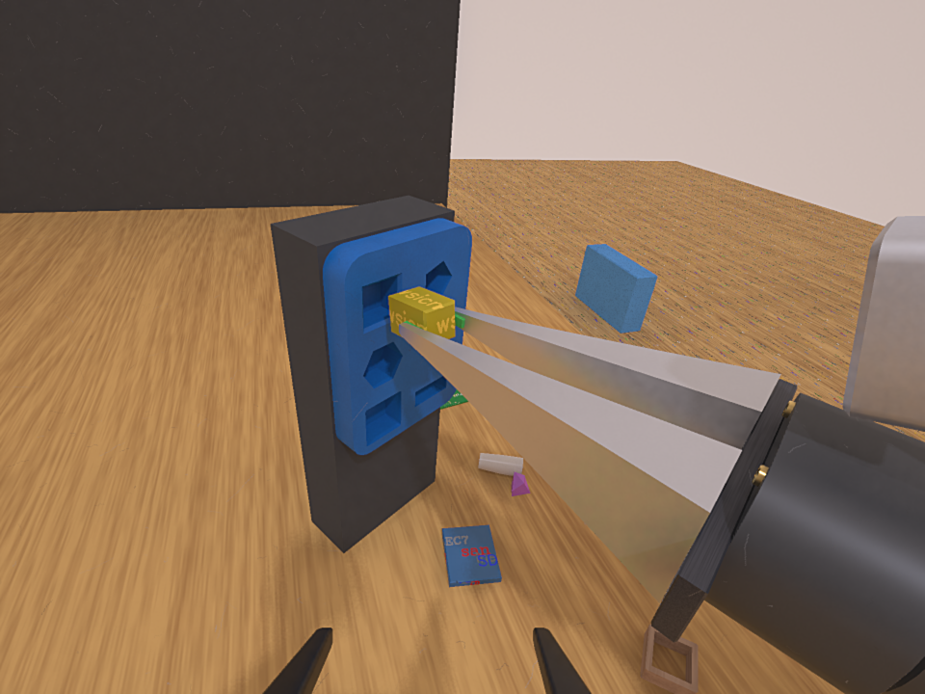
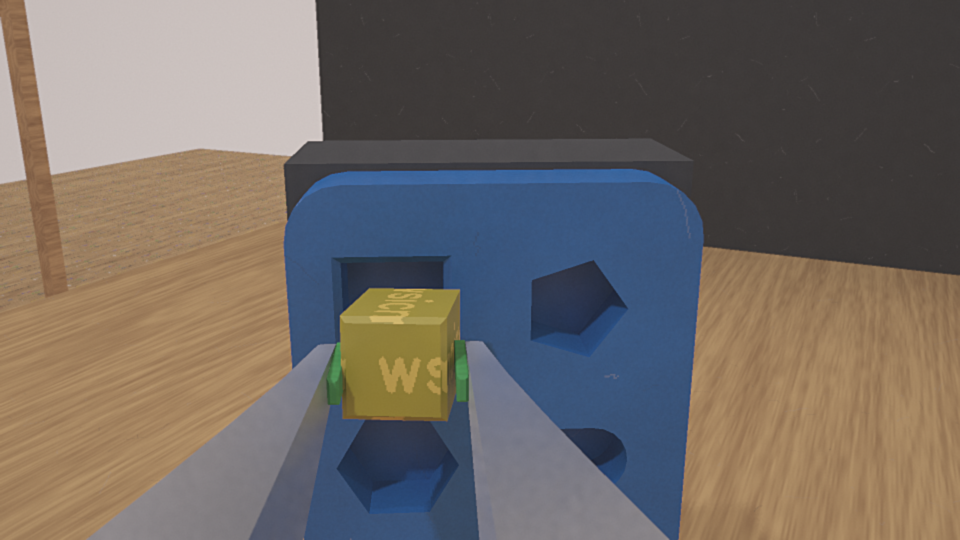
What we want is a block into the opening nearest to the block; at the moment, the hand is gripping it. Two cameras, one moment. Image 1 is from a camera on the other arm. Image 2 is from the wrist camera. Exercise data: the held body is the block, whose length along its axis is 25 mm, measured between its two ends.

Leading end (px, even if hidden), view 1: [404, 308]
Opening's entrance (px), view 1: [383, 303]
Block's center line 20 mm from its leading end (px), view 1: [433, 321]
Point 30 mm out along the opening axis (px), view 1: [433, 329]
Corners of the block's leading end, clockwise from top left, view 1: [388, 296], [416, 288], [418, 319], [391, 328]
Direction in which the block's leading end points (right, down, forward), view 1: [-0.67, -0.33, 0.66]
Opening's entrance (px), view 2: [393, 313]
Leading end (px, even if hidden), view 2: [415, 332]
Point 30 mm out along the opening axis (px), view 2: [384, 379]
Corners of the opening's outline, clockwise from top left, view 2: [339, 265], [443, 263], [444, 359], [344, 361]
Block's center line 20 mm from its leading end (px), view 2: [397, 362]
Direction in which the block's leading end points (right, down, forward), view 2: [0.06, -0.16, 0.99]
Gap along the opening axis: 8.6 mm
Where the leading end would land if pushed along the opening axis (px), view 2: [416, 316]
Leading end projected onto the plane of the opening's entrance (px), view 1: [390, 301]
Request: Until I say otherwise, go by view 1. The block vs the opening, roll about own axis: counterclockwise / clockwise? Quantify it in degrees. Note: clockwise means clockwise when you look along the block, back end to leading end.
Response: 0°
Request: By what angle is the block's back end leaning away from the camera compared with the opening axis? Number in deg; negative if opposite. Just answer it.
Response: -10
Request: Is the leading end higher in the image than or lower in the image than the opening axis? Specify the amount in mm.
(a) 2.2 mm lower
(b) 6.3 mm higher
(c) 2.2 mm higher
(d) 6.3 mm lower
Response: c
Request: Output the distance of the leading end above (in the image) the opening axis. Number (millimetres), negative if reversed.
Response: 2.2
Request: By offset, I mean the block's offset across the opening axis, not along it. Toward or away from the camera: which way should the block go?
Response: Toward the camera
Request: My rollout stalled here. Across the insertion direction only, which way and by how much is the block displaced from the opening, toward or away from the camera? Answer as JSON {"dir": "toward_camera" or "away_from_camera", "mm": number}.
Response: {"dir": "away_from_camera", "mm": 3.9}
